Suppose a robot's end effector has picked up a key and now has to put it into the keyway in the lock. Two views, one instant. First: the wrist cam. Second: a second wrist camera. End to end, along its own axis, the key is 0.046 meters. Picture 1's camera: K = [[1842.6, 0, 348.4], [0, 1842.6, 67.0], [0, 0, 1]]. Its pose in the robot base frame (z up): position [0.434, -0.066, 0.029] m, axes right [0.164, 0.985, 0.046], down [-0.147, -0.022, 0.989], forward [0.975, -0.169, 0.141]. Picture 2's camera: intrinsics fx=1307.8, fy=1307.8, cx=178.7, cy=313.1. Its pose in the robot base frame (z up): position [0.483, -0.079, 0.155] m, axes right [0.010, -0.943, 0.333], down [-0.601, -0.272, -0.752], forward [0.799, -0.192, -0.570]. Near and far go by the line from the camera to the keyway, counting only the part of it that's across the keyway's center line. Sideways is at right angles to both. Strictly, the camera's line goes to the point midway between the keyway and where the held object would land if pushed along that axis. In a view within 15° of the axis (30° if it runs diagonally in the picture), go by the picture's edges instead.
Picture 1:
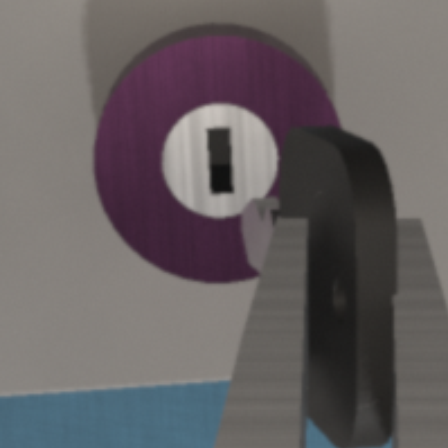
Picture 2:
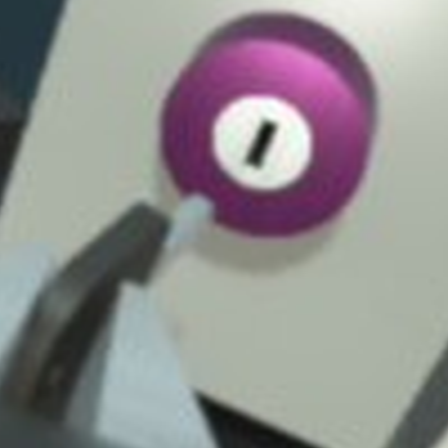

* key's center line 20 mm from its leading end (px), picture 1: [300, 255]
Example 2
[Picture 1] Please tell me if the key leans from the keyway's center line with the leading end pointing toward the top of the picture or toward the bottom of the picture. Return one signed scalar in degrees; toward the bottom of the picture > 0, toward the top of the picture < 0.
2.5
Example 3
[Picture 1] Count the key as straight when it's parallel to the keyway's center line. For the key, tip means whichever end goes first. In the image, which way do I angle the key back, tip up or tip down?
Tip up
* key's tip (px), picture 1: [253, 220]
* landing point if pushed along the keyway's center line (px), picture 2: [245, 126]
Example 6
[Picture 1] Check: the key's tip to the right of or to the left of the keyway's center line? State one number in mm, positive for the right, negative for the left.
3.2
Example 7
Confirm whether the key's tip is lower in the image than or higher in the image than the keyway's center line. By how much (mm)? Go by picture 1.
lower, 1.3 mm
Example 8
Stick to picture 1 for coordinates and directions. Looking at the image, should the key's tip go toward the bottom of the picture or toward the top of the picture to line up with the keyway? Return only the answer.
up
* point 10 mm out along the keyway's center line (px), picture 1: [221, 176]
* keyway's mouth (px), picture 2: [261, 143]
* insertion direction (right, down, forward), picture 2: [0.24, -0.52, 0.82]
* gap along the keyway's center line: 27.4 mm
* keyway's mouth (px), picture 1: [220, 160]
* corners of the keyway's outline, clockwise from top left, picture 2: [263, 115], [281, 123], [260, 171], [242, 163]
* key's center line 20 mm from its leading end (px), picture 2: [128, 283]
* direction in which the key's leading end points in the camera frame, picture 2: [0.43, -0.45, 0.78]
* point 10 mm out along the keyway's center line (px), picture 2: [247, 173]
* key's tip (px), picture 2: [201, 213]
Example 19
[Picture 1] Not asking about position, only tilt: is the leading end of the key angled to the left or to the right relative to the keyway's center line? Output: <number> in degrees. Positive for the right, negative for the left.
-11.1
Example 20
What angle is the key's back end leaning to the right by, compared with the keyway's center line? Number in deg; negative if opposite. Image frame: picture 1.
11.1
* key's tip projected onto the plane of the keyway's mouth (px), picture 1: [246, 171]
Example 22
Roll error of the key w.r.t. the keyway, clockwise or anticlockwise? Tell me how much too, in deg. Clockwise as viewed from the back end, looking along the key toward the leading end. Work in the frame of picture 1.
clockwise, 2.6°
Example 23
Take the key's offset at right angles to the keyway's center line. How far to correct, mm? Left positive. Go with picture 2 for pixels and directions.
-3.2 mm
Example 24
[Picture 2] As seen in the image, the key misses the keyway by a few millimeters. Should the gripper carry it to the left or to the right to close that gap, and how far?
To the right, 3.2 mm
